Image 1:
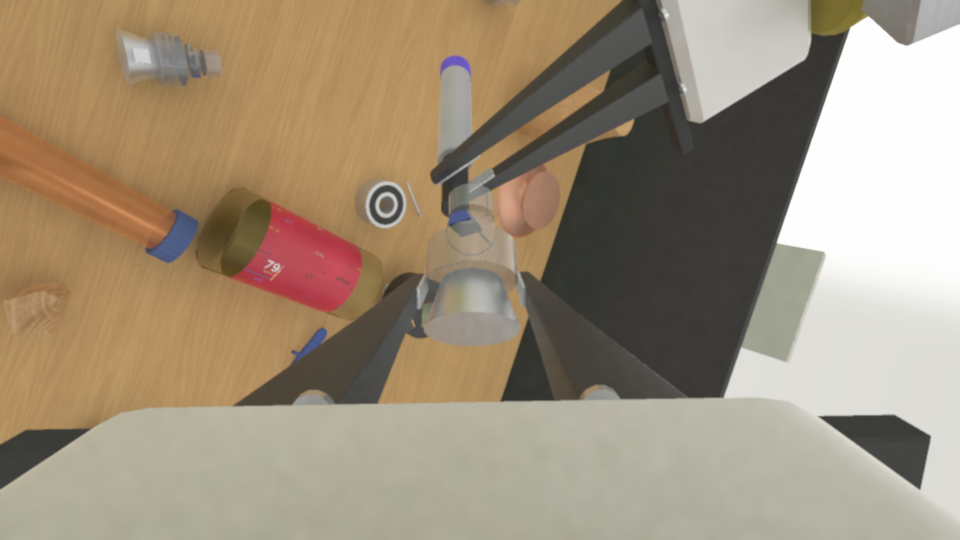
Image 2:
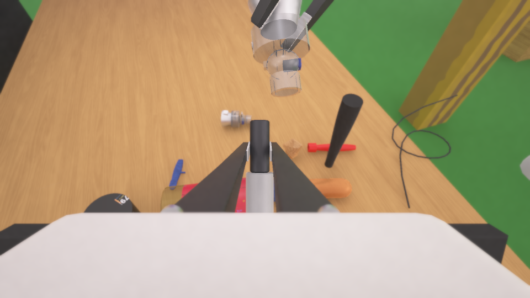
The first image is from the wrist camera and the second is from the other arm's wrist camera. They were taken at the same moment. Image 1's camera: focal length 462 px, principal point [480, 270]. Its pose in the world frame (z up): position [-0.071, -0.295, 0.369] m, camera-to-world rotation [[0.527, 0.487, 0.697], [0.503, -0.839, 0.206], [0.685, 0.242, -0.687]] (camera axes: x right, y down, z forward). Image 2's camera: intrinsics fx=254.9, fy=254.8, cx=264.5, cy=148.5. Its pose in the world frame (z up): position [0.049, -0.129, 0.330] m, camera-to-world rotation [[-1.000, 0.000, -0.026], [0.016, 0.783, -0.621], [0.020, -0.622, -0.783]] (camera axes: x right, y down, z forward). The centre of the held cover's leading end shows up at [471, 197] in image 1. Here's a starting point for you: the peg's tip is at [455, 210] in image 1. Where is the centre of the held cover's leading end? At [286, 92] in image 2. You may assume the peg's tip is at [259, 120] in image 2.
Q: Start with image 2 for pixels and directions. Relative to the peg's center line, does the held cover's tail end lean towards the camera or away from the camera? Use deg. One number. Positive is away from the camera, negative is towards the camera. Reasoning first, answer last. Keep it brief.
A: Leading end at [286, 92]
30 mm back along its center line: [279, 39]
If it were straight, that would be at [286, 37]
The difference has a component of 1.9 px away from the camera
At about 0.8 px/mm, that's 1.9 / 0.8 = 2.4 mm
Its tail end leans asin(2.4 / 30) = 5° that way, so its leading end points towards the camera
Final answer: +5
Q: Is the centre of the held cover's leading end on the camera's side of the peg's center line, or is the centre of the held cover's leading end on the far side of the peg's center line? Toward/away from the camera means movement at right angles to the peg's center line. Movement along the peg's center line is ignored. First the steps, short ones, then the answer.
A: Image 2: leading end at [286, 92], peg at [259, 120]
Image 1: leading end at [471, 197], peg at [455, 210]
Let g be the gap along the axis, d the offset away from image 2's camera, and s the offset to the right in image 2
s ≈ 15.3 mm
In image 2 it looks 15.1 mm out along the axis: 0.99 g - 0.11 d + 0.01 s = 15.1
In image 1 it looks 6.0 mm across the axis (right is positive): -0.85 d - 0.52 s = 6.0
Solving: g = 13.3 mm, d = -16.4 mm
Final answer: Camera's side
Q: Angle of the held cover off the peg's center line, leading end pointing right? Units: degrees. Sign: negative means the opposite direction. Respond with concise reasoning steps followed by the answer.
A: Leading end at [286, 92]
30 mm back along its center line: [279, 39]
If it were straight, that would be at [286, 37]
The difference has a component of 6.4 px left
At about 1.83 px/mm, that's 6.4 / 1.83 = 3.5 mm
Its tail end leans asin(3.5 / 30) = 7° that way, so its leading end points right
Final answer: +7
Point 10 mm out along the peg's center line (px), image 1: [455, 228]
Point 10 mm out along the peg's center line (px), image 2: [259, 104]
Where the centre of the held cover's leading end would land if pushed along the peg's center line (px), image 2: [286, 117]
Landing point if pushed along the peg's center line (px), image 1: [470, 172]
